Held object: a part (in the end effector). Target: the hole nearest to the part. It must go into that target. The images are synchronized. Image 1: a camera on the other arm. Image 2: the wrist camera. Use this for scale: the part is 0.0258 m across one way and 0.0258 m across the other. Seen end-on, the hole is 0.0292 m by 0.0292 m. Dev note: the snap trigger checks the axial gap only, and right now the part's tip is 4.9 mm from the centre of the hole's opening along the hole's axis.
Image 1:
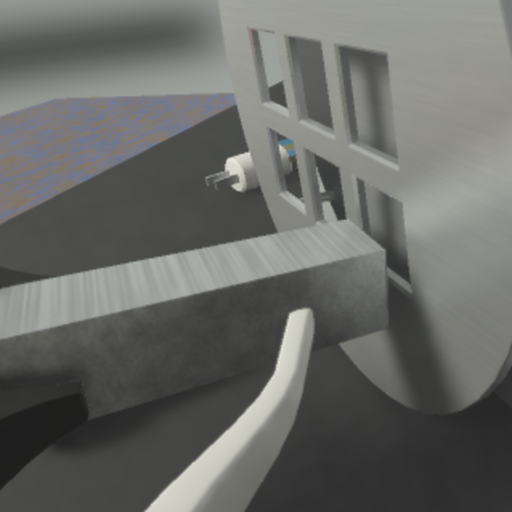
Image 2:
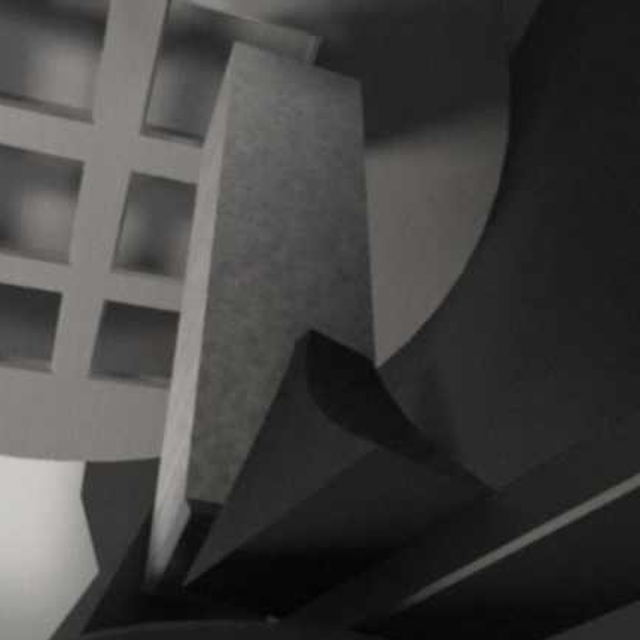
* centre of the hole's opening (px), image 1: (380, 235)
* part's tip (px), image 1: (370, 271)
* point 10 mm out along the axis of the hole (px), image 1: (351, 245)
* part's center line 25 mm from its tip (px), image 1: (290, 291)
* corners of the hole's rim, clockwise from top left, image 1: (353, 177), (400, 205), (410, 296), (364, 259)
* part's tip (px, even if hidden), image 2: (278, 112)
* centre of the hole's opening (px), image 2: (227, 87)
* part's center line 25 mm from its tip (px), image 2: (275, 189)
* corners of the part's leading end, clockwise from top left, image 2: (239, 45), (352, 80), (313, 172), (210, 143)
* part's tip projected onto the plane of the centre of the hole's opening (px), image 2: (277, 100)
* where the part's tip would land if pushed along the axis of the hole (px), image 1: (384, 266)
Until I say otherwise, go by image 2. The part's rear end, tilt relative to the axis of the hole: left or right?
left
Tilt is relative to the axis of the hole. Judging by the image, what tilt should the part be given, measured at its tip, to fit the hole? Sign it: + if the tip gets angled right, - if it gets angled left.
-6.0°
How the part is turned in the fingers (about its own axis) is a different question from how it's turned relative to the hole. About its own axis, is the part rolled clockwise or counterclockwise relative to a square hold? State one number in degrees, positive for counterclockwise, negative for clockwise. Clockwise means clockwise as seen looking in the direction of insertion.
+17.3
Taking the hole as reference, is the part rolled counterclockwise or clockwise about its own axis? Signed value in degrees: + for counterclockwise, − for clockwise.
-0.5
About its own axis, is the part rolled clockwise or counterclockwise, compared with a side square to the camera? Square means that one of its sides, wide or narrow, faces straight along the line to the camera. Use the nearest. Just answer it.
clockwise
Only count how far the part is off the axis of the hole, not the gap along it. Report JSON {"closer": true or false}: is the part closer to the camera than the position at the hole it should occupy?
{"closer": false}
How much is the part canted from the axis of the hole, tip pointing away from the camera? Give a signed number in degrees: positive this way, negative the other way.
-1.0
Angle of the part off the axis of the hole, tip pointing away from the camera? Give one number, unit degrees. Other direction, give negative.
-1.0
